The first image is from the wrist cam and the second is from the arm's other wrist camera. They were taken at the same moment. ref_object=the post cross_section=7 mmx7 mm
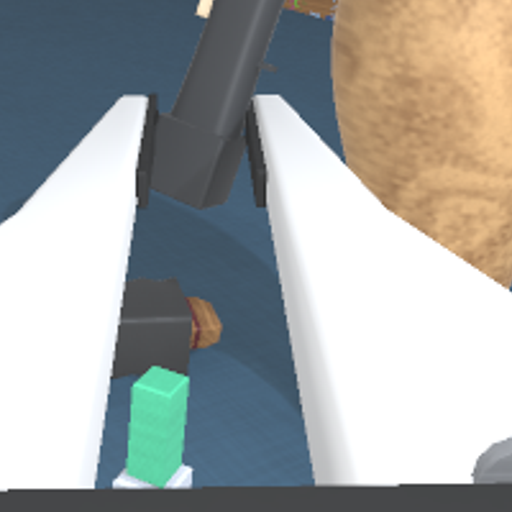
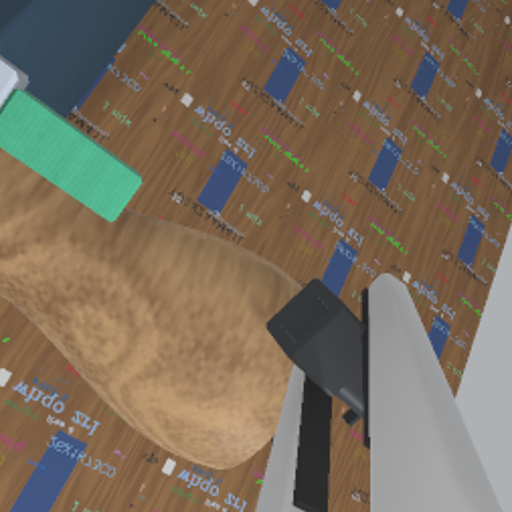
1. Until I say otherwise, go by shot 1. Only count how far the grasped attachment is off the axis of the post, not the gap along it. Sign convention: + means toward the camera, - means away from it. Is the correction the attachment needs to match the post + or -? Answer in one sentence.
The correction is +.
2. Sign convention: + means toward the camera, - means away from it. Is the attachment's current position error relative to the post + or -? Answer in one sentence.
The error is -.
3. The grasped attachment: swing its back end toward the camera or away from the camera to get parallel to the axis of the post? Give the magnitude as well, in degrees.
Toward, 7°
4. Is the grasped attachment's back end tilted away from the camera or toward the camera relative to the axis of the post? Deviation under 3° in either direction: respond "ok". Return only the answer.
Away
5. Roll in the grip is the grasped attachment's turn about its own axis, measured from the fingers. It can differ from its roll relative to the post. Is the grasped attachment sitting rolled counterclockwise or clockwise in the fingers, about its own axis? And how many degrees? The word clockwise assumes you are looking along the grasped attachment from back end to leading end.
Clockwise, 23°
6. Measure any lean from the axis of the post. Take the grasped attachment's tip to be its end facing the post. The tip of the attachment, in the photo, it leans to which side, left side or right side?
left
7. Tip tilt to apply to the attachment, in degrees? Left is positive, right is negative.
-14°
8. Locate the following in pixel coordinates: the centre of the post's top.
[161, 379]
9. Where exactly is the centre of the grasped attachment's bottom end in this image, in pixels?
[182, 193]
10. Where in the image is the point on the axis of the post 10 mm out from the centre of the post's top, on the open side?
[165, 325]
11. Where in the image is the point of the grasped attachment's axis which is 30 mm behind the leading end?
[243, 15]
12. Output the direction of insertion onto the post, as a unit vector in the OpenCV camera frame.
[-0.09, 0.96, 0.28]
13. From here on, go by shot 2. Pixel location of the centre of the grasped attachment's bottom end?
[302, 315]
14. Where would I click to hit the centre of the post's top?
[128, 198]
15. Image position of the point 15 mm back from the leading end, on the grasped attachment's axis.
[352, 366]
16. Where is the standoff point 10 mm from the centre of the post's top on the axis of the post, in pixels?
[189, 241]
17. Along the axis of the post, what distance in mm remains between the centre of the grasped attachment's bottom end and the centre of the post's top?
32.1 mm
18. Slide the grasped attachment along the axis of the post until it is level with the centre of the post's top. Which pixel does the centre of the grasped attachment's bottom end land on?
[130, 192]
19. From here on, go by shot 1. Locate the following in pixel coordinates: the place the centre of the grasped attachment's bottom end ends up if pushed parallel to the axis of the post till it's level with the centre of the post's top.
[167, 369]
